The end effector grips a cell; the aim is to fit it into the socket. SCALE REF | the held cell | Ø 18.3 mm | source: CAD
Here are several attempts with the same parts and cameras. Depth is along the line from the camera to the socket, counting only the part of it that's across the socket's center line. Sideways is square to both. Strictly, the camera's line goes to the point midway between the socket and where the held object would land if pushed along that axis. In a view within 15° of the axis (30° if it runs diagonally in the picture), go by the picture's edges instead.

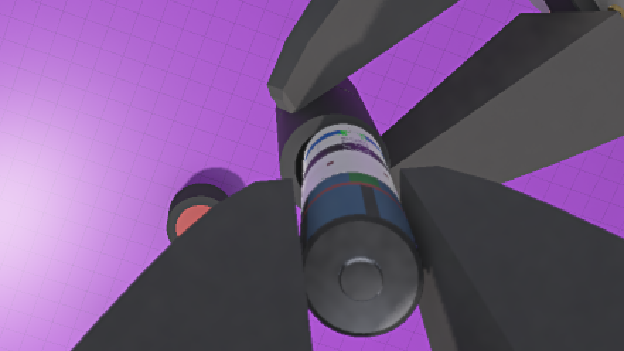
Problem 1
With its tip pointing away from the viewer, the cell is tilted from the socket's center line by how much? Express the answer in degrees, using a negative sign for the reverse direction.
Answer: 6
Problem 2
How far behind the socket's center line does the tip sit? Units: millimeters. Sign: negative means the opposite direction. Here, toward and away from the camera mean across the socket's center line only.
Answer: -1.0
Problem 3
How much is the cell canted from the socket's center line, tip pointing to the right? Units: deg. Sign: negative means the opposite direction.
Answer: 2
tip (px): (343, 162)
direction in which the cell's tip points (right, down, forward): [0.08, -0.04, 1.00]
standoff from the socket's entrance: 1.1 mm

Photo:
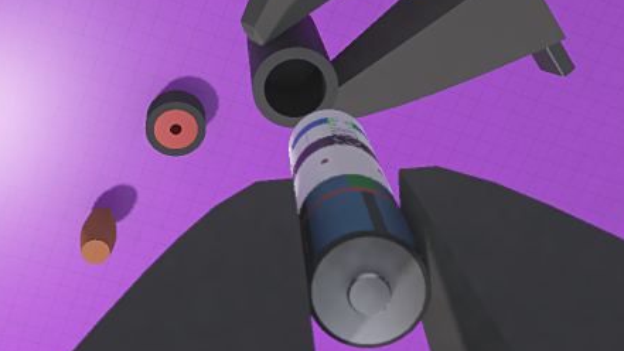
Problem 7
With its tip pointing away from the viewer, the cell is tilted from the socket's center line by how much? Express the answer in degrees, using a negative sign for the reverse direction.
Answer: 8
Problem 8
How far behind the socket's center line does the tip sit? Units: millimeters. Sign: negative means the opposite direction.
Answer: -4.3
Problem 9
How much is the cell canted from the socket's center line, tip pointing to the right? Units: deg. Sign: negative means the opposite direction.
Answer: 1
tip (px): (328, 147)
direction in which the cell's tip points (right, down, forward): [0.01, -0.12, 0.99]
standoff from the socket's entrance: 50.1 mm

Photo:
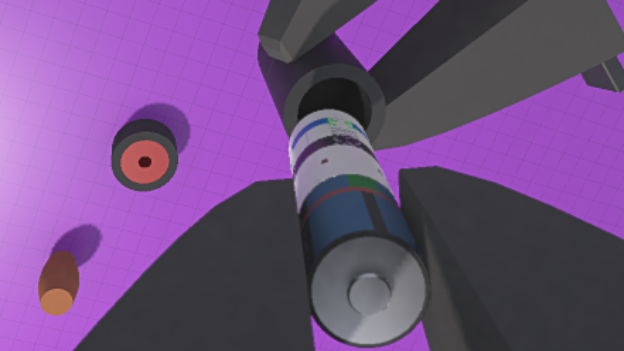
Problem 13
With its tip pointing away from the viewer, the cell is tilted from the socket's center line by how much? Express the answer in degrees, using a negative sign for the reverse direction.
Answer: 9
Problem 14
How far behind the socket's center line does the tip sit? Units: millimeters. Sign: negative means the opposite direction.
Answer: 1.2
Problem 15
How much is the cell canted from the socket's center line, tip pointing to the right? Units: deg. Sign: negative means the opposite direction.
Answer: 4
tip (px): (328, 147)
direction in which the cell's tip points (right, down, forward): [0.01, -0.12, 0.99]
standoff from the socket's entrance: 11.5 mm

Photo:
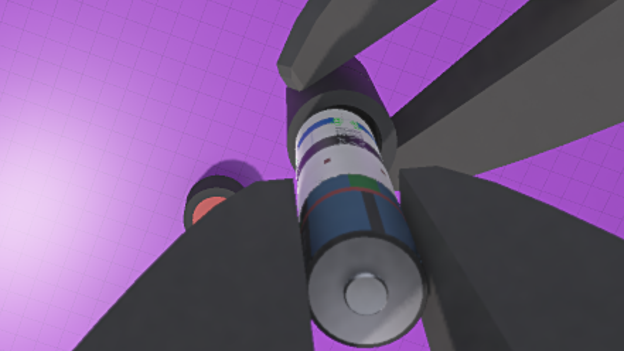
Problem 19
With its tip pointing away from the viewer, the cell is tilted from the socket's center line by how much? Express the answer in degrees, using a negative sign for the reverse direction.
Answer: 0
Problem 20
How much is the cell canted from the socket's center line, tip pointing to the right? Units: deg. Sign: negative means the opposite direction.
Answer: 0
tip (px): (334, 147)
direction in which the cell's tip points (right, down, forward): [0.04, -0.13, 0.99]
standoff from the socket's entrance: 1.9 mm

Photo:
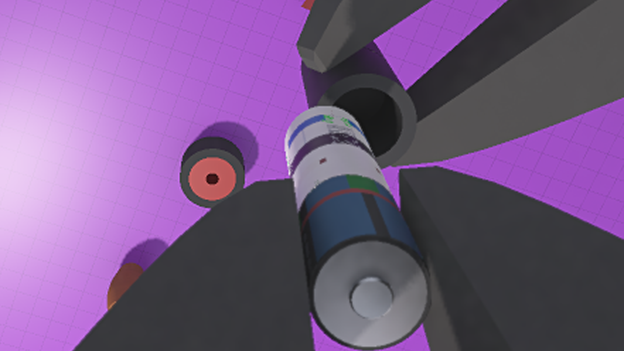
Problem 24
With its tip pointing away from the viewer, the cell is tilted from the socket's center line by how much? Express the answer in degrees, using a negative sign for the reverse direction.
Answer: 2
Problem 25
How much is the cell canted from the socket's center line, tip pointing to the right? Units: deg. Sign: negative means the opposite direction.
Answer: -2
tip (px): (324, 143)
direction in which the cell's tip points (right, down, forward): [-0.01, -0.15, 0.99]
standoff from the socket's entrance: 12.3 mm

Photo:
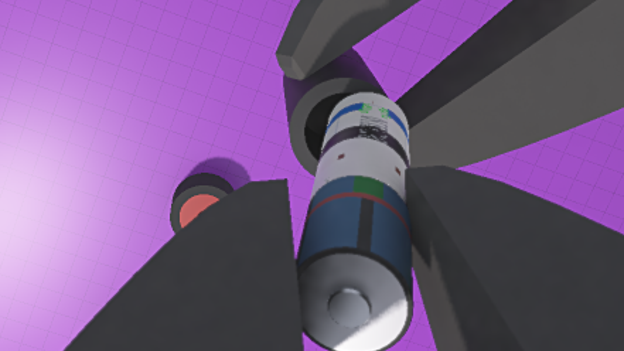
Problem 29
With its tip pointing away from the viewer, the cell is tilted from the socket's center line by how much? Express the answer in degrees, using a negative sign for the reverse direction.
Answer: -2
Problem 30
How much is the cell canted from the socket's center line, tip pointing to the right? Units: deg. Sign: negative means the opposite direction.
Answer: 12
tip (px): (367, 129)
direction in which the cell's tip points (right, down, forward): [0.19, -0.23, 0.96]
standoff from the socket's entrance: 2.1 mm

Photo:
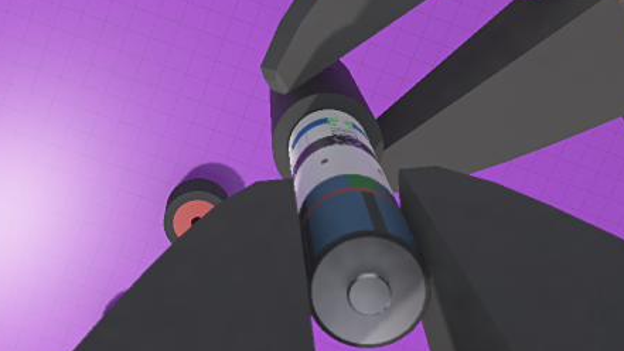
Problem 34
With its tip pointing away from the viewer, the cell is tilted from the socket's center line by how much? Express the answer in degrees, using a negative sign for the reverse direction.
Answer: 0
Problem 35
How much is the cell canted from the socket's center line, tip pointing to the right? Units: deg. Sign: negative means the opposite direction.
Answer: 0
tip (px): (328, 147)
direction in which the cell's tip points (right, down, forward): [0.01, -0.12, 0.99]
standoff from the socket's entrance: 0.2 mm

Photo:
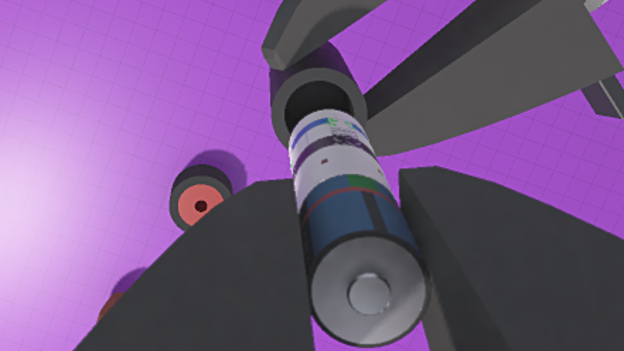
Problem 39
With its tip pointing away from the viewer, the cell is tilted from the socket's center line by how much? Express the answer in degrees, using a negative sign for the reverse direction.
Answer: 0
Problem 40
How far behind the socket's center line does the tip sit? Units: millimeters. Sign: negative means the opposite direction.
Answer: 0.0
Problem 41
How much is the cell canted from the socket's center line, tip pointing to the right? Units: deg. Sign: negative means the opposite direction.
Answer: 0
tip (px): (328, 147)
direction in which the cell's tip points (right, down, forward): [0.01, -0.12, 0.99]
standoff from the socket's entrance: 27.3 mm
